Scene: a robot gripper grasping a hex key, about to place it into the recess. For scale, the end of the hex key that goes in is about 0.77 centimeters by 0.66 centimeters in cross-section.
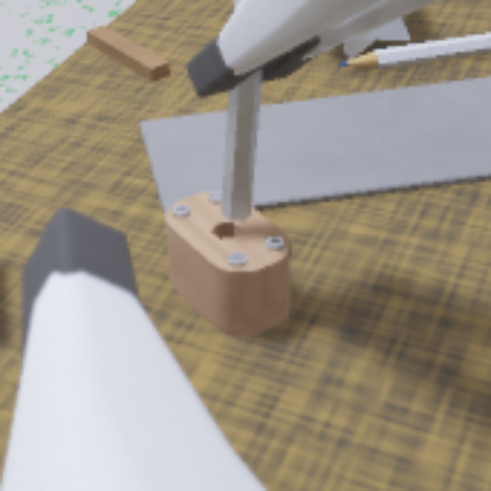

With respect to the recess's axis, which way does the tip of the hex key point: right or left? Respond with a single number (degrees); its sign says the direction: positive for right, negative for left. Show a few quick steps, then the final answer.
Tip at (235, 215)
30 mm back along its center line: (243, 106)
If it were straight, that would be at (234, 112)
The difference has a component of 9.7 px right
At about 4.26 px/mm, that's 9.7 / 4.26 = 2.3 mm
Its tail end leans asin(2.3 / 30) = 4° that way, so its tip points left
Answer: -4
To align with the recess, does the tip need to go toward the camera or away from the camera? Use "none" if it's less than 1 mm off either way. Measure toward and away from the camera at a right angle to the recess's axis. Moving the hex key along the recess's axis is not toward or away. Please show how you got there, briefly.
Tip at (235, 215), recess at (226, 230)
Gap along the axis ≈ 4.7 mm
Pushed straight in, it lands at (235, 230)
Its miss has a component of 0.3 px toward the camera
Scale that way ≈ 2.29 px/mm
Offset = 0.3 / 2.29 = 0.1 mm
Answer: none
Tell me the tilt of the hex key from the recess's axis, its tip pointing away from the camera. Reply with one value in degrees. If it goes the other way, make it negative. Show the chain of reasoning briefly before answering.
If it were straight, the hex key would be seen about 55° from end-on
It's seen about 61° from end-on
Its tail end leans 61 - 55 = 6° away from the camera, so its tip points toward the camera
Answer: -6
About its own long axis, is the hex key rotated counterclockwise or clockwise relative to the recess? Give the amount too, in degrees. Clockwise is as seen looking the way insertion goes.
Unclear from this view: probably between 29 degrees clockwise and 10 degrees counterclockwise. A closer look or another angle would help.
